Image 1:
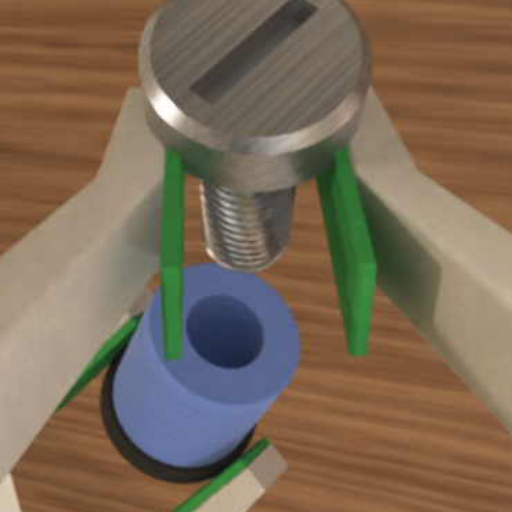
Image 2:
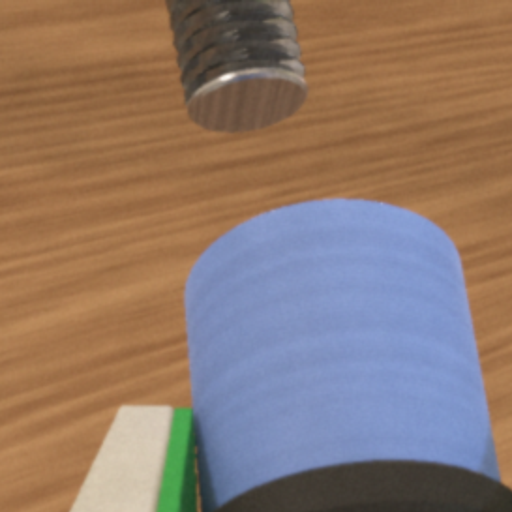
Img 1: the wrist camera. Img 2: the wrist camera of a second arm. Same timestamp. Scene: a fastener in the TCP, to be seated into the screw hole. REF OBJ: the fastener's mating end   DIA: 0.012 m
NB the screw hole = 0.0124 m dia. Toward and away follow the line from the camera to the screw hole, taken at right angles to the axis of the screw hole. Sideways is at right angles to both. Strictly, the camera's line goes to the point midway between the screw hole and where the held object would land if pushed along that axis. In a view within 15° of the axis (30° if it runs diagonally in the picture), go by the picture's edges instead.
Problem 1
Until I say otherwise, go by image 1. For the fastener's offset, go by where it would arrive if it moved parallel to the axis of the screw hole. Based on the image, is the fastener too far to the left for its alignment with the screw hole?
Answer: Yes
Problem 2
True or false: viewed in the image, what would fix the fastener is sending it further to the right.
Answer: True
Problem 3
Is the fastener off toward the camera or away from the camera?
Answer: away from the camera
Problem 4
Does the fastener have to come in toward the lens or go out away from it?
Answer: in
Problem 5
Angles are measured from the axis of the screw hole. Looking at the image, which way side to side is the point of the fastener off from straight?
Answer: Right
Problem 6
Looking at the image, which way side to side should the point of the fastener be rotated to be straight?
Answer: Left
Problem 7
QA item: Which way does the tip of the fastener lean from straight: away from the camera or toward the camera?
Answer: The tip leans 16° away from the camera.
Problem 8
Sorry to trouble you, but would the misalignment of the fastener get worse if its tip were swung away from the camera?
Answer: Yes
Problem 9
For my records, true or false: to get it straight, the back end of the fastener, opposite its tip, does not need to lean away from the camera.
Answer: False
